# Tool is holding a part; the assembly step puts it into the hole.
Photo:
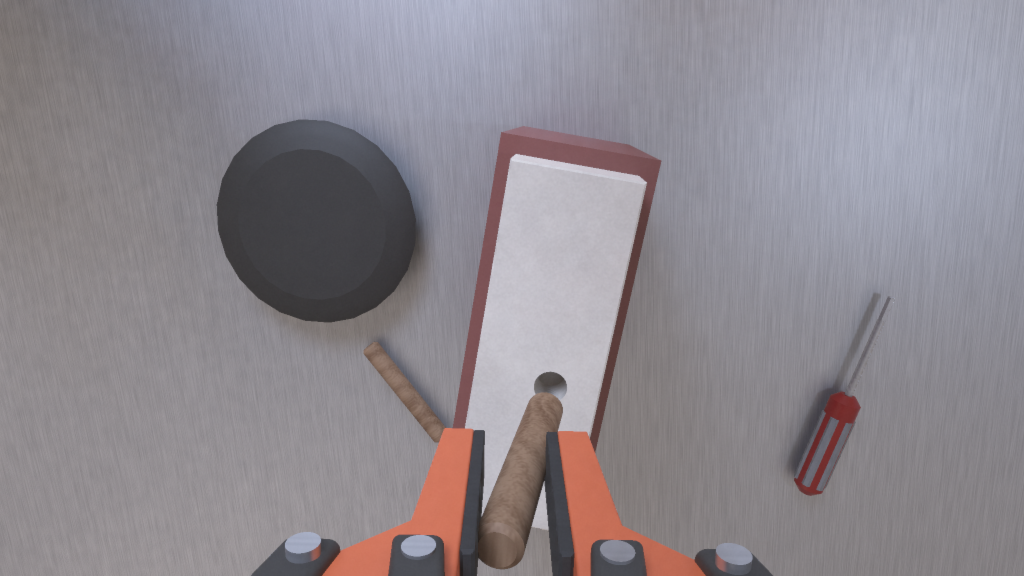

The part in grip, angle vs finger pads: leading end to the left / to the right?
Right

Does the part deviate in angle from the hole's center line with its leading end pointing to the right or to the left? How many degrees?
Right, 6°

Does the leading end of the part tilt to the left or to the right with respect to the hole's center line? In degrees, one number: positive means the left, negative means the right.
-6

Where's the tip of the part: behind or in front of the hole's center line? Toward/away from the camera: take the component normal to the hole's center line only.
In front

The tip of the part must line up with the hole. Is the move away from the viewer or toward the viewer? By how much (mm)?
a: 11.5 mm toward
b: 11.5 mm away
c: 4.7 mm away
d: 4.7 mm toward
c

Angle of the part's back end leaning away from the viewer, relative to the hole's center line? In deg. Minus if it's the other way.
0

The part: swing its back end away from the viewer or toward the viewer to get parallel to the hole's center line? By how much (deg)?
0°

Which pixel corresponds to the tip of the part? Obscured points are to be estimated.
(545, 407)

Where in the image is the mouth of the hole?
(550, 387)

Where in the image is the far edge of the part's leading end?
(544, 419)

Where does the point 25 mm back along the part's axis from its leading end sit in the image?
(527, 459)

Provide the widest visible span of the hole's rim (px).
33 px

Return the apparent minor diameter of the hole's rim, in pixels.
31 px

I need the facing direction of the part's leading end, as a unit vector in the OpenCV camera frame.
[0.20, -0.24, 0.95]

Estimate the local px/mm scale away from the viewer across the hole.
3.6

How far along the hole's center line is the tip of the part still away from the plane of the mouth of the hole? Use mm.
23.1 mm

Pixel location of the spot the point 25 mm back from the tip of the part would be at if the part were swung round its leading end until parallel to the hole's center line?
(541, 461)

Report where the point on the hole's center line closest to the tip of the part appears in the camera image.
(548, 426)

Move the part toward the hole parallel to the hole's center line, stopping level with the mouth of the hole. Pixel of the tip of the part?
(548, 370)
